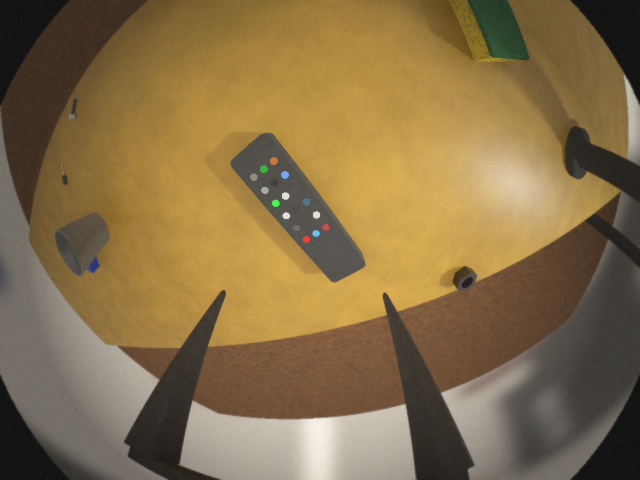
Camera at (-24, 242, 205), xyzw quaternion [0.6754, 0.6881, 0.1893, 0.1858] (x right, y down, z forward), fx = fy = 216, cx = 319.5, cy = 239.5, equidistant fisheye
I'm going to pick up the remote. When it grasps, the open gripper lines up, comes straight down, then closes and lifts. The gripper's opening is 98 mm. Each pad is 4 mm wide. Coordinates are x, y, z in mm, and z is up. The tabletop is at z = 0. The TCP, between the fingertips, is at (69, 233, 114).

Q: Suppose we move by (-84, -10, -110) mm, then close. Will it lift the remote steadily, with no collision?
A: No
